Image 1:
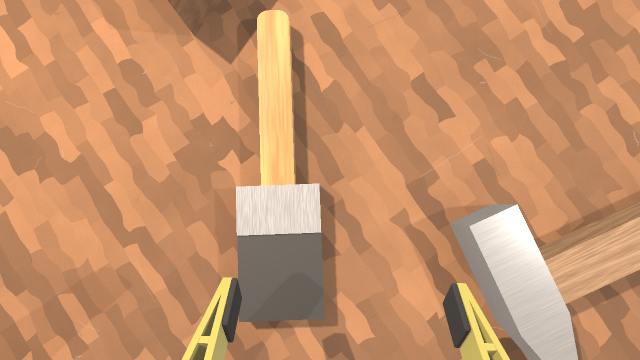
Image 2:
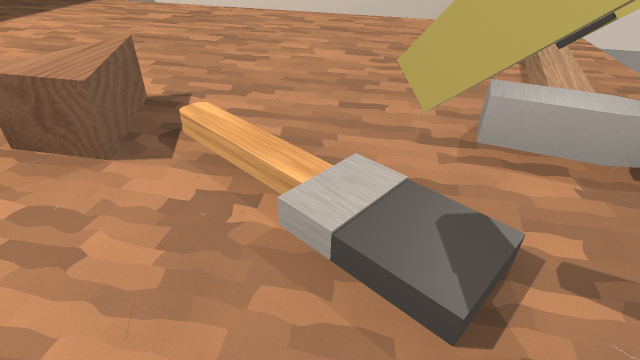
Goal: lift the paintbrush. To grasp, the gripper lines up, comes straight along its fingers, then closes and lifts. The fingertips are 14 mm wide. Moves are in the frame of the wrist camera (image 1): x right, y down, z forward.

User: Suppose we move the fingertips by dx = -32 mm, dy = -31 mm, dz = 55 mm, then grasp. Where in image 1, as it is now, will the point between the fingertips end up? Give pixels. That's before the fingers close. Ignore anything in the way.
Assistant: (278, 200)

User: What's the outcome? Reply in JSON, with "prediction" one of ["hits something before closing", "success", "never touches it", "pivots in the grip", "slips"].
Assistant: {"prediction": "success"}
